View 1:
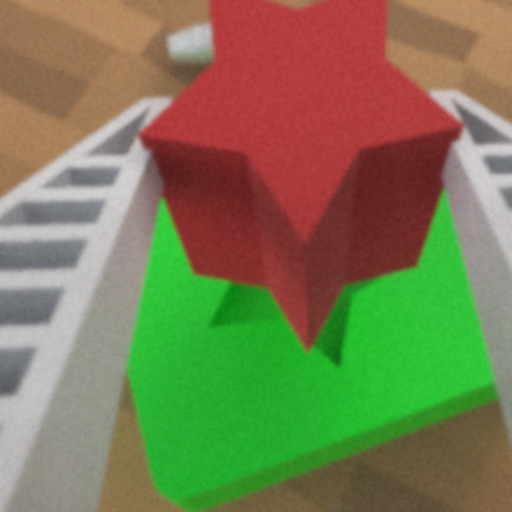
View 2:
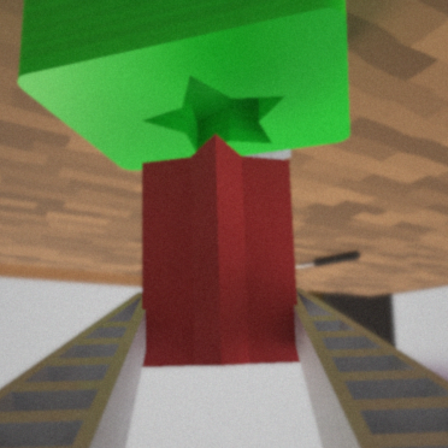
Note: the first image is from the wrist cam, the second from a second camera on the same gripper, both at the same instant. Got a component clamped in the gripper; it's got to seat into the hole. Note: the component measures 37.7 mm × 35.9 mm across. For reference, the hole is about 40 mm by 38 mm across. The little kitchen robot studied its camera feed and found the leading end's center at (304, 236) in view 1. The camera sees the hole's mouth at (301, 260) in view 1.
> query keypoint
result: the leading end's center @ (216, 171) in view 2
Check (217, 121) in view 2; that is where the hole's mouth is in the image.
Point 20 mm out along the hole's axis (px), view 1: (302, 220)
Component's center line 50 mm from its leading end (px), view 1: (300, 90)
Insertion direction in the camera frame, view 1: [-0.03, 0.51, 0.86]
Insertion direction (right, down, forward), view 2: [-0.01, -0.99, 0.15]
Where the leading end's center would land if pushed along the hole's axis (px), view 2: (216, 119)
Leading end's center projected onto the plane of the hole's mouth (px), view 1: (303, 265)
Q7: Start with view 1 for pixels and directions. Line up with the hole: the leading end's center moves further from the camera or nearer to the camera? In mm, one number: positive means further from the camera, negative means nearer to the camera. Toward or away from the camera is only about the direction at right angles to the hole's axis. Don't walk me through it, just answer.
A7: 1.0
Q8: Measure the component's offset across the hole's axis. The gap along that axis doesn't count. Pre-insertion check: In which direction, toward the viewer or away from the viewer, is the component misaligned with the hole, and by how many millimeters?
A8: Toward the viewer, 1.0 mm
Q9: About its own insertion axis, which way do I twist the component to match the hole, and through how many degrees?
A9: Counterclockwise, through 17 degrees.
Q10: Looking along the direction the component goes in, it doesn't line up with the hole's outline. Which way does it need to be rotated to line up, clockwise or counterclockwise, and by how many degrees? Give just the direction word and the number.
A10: counterclockwise 17
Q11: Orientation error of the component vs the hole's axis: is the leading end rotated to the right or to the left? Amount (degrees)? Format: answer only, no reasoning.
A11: Right, 1°
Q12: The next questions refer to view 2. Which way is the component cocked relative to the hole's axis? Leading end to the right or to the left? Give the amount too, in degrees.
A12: Left, 1°
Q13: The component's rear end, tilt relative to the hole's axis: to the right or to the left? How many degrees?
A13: Right, 1°
